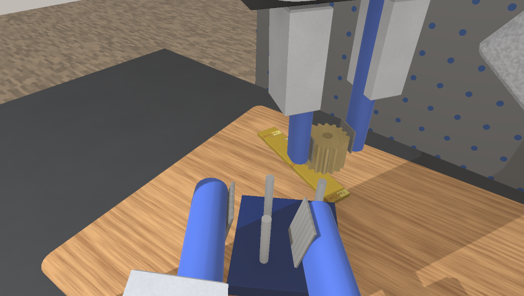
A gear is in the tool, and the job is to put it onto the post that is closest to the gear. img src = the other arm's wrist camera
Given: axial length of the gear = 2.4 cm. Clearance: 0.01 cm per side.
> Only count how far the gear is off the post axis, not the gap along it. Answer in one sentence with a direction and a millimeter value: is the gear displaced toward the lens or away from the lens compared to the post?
It is displaced 3.4 mm toward the lens.
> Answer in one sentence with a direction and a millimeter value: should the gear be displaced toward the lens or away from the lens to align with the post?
It should be displaced 3.4 mm away from the lens.
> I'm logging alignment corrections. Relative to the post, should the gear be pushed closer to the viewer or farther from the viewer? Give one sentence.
It should be pushed farther from the viewer.
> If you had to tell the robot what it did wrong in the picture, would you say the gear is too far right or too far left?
I'd say it's too far left.
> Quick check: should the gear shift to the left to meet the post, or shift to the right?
It should shift to the right.
